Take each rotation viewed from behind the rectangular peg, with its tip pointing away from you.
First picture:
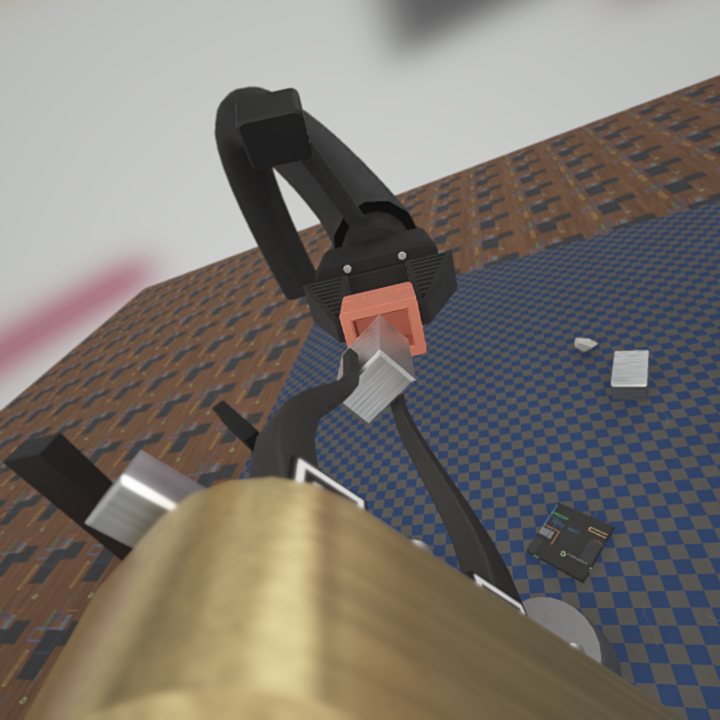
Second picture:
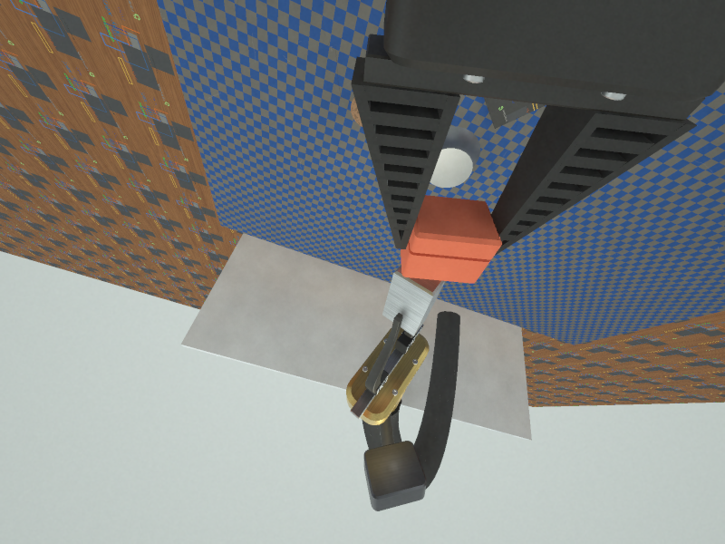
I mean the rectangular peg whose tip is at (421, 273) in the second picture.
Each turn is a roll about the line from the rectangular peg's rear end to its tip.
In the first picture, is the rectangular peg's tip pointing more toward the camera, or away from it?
away
